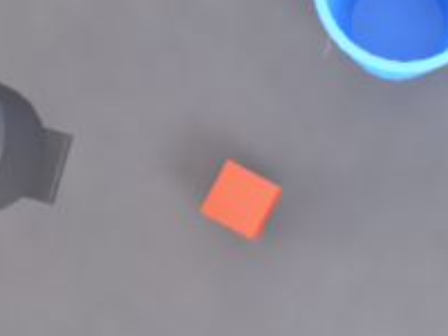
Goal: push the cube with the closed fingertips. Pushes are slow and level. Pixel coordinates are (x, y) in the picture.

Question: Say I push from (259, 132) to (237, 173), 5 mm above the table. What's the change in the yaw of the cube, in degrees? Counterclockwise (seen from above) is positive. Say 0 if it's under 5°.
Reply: 13

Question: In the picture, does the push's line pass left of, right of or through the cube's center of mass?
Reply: Left of it

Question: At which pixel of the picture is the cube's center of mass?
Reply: (242, 200)

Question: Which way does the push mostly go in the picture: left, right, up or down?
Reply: down
